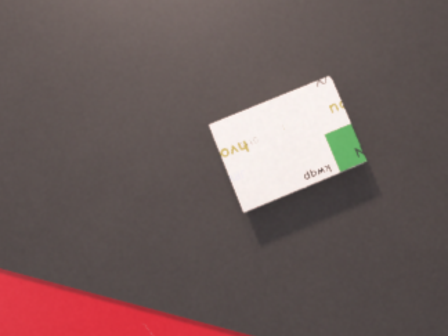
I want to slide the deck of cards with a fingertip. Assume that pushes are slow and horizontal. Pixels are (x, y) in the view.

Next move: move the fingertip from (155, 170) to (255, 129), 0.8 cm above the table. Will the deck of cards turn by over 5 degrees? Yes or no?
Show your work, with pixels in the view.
In the view, it goes mostly right.
The center of mass is at (288, 144).
The push's line passes above the center of mass.
Pushing right, above the center of mass, turns it clockwise.
Answer: Yes
